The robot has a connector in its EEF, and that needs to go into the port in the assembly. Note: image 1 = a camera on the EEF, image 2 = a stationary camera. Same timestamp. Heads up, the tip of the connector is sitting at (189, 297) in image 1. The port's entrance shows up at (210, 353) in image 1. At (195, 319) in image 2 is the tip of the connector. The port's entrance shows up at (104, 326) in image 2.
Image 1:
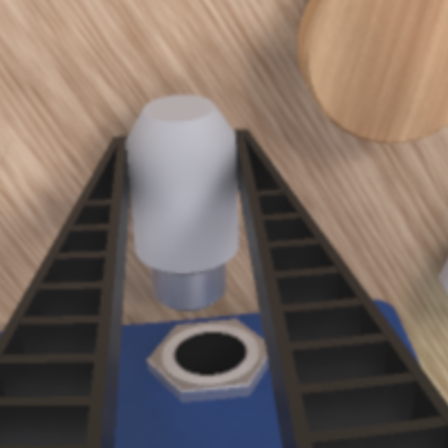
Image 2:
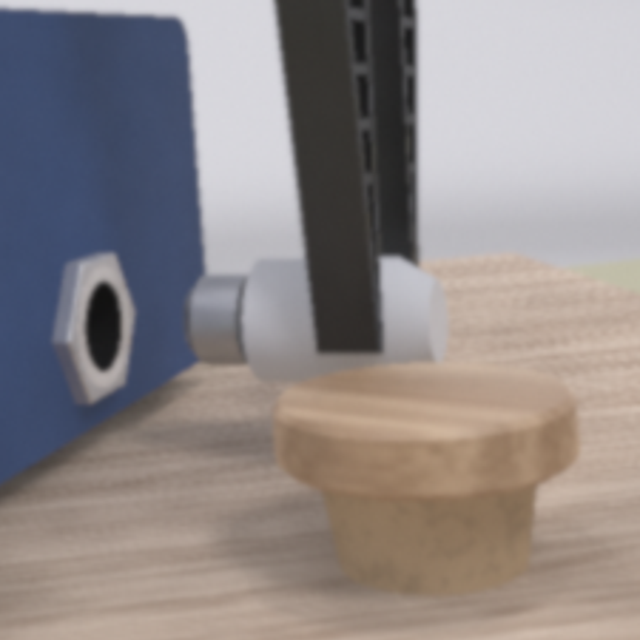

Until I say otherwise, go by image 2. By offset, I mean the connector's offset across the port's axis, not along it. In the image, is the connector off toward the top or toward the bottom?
Top
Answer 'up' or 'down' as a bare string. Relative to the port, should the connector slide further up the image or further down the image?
down
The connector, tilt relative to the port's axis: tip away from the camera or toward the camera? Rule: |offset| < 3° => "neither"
neither
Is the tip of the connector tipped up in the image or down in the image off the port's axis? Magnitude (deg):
Up, 0.8°
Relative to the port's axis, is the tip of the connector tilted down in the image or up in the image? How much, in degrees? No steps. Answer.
Up, 0.8°
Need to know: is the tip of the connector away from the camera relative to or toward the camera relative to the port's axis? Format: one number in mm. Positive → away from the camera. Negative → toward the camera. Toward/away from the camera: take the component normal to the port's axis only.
4
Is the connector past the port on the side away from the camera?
Yes
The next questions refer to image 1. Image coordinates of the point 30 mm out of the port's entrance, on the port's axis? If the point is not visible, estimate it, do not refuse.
(202, 248)
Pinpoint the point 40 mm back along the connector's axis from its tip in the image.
(180, 138)
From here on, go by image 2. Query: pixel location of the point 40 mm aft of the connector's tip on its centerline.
(400, 321)
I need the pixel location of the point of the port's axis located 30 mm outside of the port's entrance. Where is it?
(250, 325)
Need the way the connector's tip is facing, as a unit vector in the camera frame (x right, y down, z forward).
[-0.92, 0.06, 0.39]
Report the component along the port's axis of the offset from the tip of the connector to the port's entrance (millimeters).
18 mm
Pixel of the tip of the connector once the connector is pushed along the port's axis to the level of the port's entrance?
(111, 319)
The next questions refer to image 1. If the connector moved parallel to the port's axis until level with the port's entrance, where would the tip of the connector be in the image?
(194, 356)
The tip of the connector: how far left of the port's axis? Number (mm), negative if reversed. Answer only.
4
